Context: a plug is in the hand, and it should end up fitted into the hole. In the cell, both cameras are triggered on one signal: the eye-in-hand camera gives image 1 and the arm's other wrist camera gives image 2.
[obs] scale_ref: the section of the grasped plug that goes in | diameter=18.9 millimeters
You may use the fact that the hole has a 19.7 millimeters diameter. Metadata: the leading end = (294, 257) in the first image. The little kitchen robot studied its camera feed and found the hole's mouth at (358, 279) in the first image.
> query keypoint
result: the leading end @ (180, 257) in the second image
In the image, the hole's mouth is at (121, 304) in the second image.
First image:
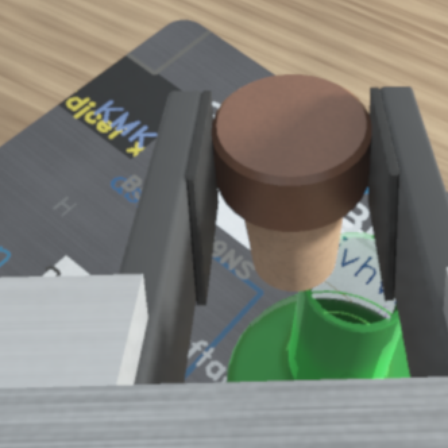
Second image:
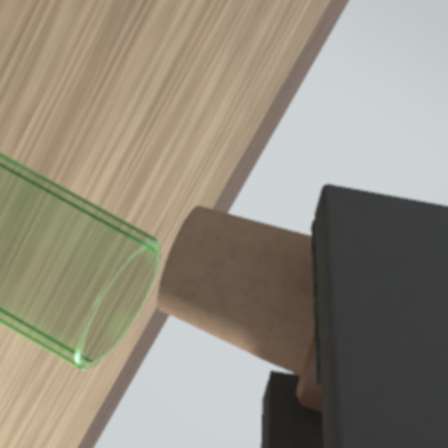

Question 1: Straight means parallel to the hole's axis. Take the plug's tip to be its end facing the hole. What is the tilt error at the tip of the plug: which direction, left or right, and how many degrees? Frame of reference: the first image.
Right, 6°

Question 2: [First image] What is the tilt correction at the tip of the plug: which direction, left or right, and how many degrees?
Left, 6°

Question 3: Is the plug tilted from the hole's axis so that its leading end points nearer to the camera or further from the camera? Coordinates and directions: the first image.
nearer

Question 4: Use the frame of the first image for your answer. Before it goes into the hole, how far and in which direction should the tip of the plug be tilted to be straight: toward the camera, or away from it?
6° away from the camera
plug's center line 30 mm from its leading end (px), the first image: (292, 145)
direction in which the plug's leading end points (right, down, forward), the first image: [0.01, 0.72, 0.70]
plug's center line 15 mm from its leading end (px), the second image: (278, 294)
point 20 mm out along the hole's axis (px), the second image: (236, 369)
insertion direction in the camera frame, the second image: [-0.87, -0.47, 0.14]
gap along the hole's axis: 0.6 cm
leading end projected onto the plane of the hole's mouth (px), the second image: (142, 236)
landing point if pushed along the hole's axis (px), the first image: (292, 274)

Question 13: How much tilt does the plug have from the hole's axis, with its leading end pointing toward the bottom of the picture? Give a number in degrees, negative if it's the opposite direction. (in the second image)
8

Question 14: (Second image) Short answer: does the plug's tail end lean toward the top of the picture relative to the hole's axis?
yes

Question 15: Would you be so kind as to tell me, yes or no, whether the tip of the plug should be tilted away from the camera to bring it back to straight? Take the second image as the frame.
Yes
